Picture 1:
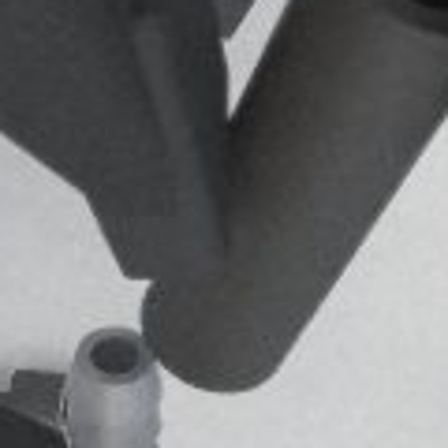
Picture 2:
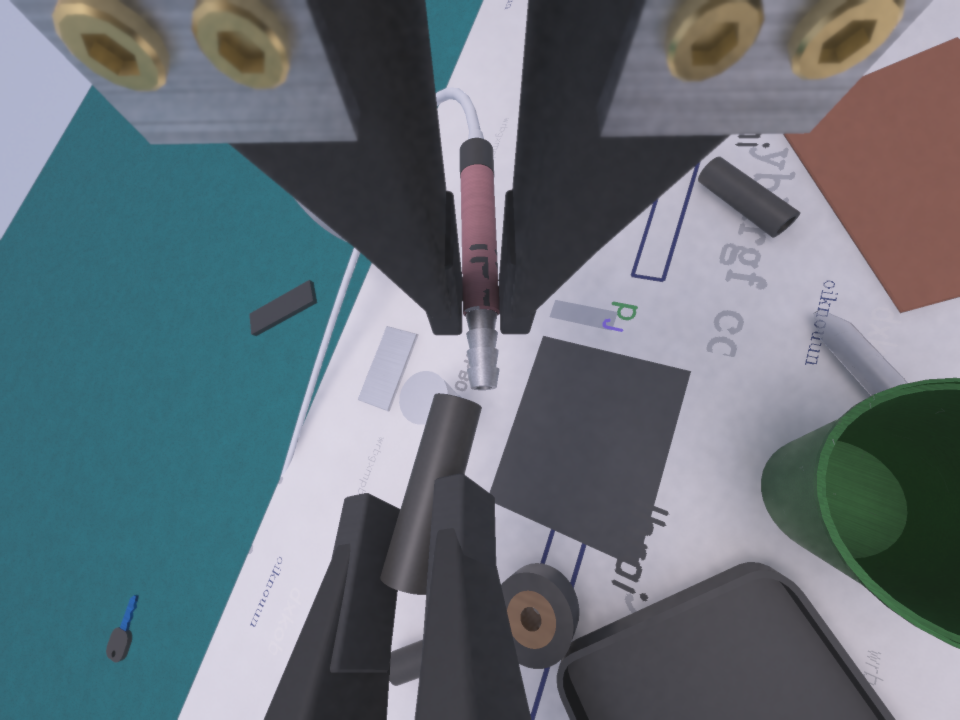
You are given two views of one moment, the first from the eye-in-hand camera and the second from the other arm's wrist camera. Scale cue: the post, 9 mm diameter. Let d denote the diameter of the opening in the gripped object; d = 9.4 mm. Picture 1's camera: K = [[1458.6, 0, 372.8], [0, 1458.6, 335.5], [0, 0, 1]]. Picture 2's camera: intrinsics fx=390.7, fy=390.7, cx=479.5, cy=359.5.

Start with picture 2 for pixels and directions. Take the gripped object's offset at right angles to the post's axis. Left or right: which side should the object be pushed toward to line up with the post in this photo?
right
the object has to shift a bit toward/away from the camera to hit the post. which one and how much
toward, 5.5 mm
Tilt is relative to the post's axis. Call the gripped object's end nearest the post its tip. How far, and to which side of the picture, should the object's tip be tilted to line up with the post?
16.2° to the left
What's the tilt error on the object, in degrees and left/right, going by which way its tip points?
16.2° right
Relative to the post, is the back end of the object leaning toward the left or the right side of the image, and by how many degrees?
Toward the left side, 16.2 degrees
